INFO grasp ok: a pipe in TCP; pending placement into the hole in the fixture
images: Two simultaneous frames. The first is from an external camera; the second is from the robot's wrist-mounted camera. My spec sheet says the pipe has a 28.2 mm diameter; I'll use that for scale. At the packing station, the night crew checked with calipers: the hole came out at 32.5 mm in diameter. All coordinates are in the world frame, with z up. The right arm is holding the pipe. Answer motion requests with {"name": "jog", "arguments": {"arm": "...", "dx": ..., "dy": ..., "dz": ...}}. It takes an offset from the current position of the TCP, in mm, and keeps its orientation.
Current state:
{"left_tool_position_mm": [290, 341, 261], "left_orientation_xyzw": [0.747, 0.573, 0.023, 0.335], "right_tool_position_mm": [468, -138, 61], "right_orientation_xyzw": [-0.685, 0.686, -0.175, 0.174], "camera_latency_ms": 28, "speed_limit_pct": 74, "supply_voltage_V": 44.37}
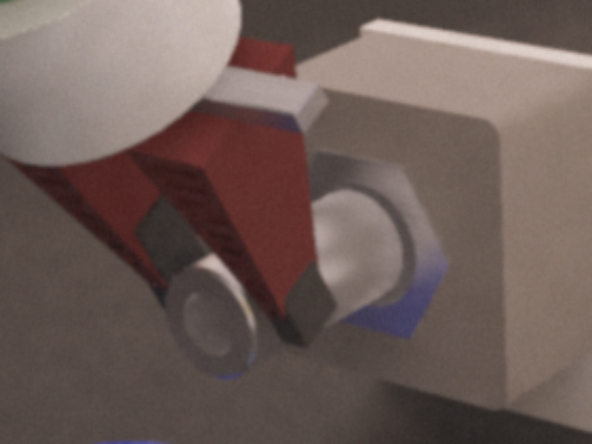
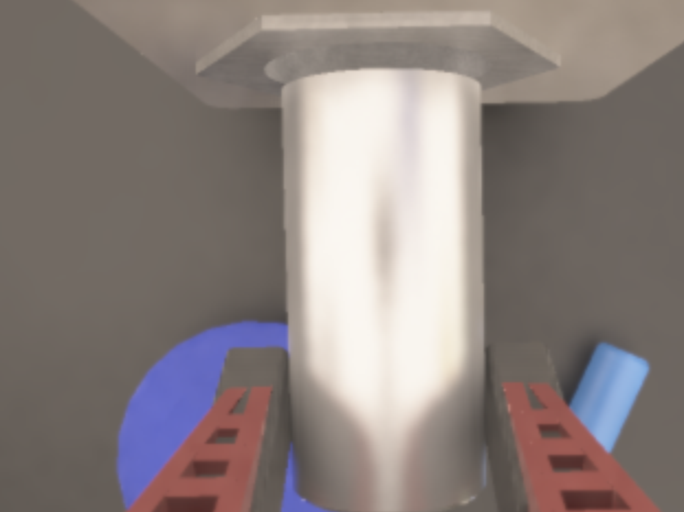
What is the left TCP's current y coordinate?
341
